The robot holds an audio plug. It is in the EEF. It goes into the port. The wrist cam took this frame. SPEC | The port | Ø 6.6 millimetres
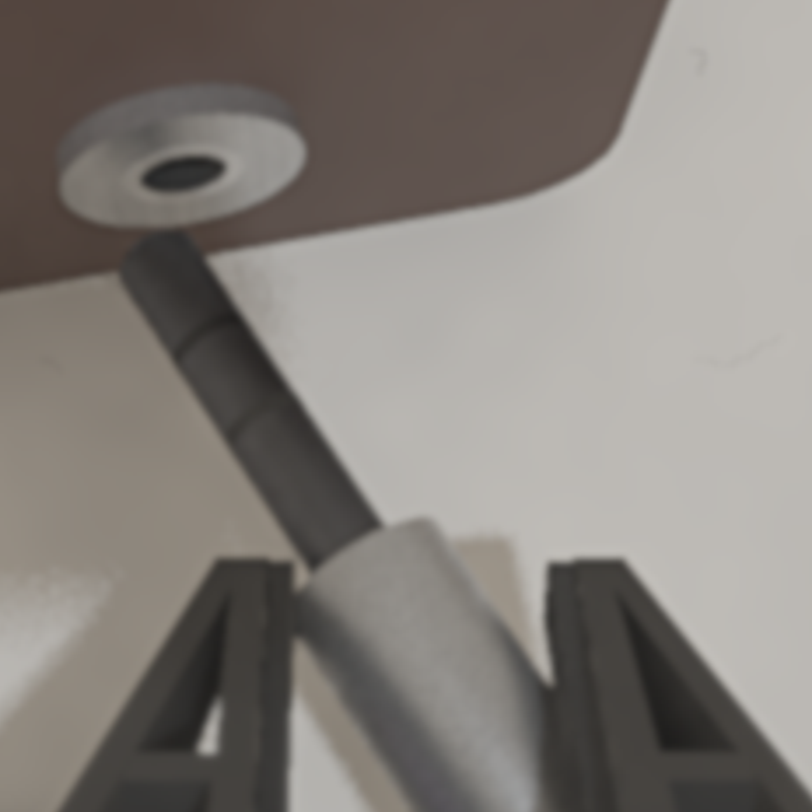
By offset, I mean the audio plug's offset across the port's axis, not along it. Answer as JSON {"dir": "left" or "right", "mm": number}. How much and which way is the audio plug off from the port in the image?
{"dir": "left", "mm": 3.5}
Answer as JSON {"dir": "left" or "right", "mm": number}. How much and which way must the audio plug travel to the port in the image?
{"dir": "right", "mm": 3.5}
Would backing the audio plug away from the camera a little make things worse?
Yes
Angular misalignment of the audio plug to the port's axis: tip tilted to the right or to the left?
Left
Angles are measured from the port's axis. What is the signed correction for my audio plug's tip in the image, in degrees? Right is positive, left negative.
20°
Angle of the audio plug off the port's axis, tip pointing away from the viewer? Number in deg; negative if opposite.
9
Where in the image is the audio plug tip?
(149, 250)
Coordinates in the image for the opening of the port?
(183, 173)
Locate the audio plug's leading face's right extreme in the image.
(175, 236)
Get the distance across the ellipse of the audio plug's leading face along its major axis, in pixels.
60 px
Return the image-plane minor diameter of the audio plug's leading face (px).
30 px
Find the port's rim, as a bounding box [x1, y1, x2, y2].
[139, 153, 227, 193]
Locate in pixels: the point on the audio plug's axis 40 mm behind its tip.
(441, 692)
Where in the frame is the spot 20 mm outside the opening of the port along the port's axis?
(232, 430)
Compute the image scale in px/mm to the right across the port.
13.7
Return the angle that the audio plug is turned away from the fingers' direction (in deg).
44 degrees
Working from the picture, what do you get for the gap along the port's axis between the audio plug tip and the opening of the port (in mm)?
4.2 mm
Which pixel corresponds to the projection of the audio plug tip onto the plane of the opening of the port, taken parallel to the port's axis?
(140, 198)
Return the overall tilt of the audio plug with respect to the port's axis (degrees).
22 degrees
